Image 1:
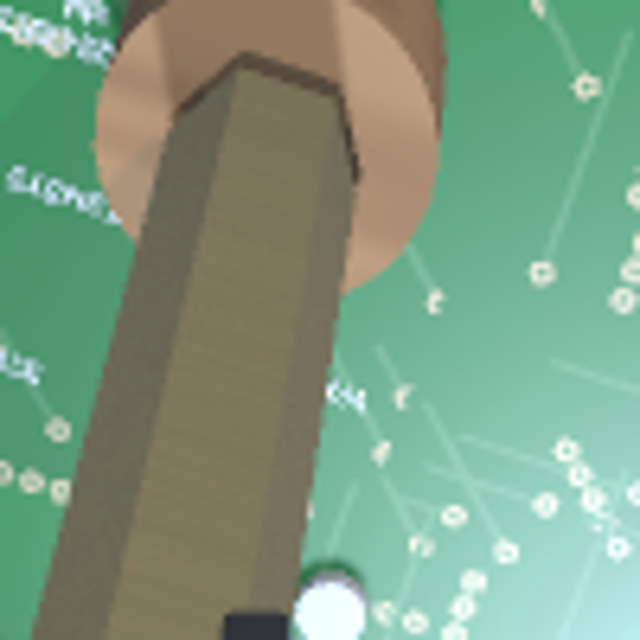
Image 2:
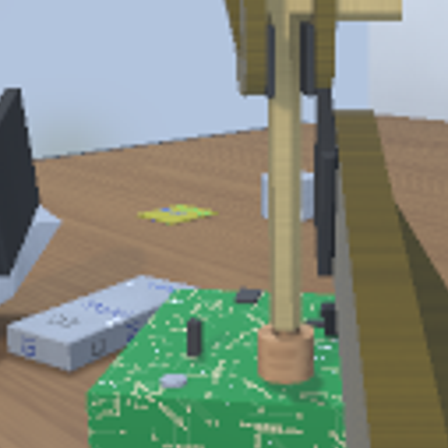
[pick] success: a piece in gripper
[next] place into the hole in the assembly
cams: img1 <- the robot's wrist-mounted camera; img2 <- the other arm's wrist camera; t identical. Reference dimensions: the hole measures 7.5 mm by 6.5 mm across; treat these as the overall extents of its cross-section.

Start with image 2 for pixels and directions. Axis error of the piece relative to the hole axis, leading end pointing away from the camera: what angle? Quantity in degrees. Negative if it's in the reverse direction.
-1
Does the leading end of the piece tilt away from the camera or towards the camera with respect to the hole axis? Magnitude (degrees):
Towards, 1°
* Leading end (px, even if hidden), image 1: [263, 157]
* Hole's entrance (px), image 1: [266, 146]
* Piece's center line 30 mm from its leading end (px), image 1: [189, 511]
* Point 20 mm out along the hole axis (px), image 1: [223, 357]
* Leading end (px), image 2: [286, 326]
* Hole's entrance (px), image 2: [286, 331]
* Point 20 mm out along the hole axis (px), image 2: [285, 245]
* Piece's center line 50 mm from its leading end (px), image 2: [284, 103]
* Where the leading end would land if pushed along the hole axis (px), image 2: [286, 331]
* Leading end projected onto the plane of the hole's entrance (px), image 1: [265, 146]
